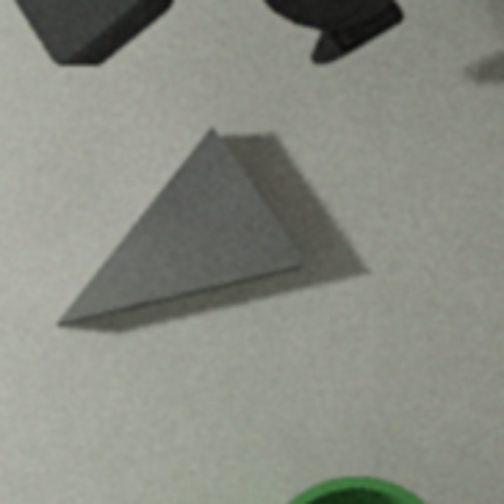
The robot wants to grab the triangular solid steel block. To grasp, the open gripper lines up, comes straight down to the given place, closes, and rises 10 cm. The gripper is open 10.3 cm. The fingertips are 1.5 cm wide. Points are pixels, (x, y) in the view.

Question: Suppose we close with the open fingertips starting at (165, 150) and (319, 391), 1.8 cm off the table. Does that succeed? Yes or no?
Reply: No
